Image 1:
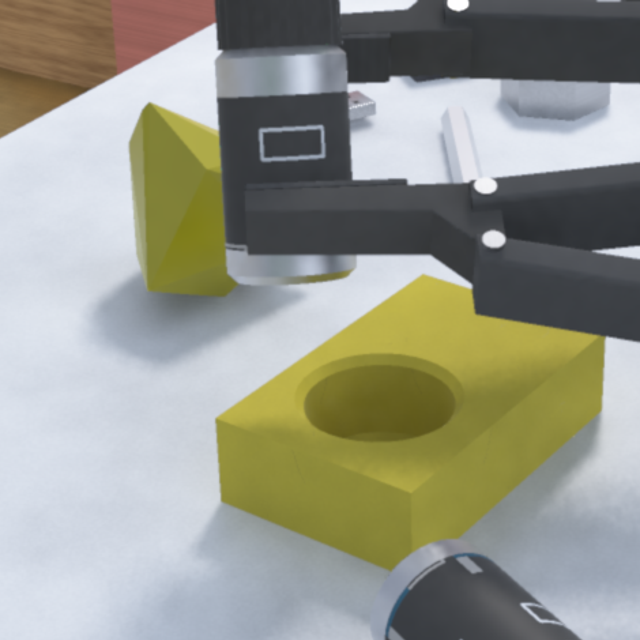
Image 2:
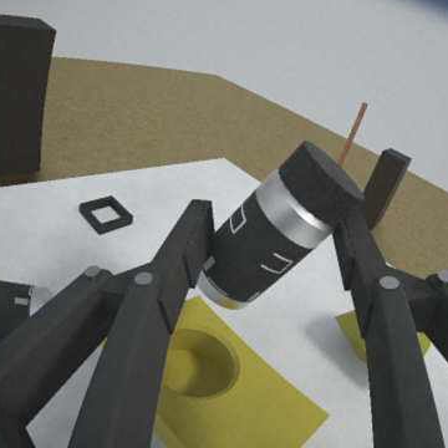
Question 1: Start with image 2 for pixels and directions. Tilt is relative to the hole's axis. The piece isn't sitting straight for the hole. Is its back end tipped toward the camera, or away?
Away
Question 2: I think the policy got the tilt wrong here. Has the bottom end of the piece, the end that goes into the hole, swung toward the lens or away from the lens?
toward
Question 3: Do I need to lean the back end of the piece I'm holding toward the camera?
Yes.
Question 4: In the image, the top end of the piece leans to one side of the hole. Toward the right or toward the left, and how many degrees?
Toward the right, 22°
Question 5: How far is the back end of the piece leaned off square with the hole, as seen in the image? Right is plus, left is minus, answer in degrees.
22°
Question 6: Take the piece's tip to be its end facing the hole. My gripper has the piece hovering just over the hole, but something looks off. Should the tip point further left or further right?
Further right.
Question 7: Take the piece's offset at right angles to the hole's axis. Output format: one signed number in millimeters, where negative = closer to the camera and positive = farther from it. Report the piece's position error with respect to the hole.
18.4
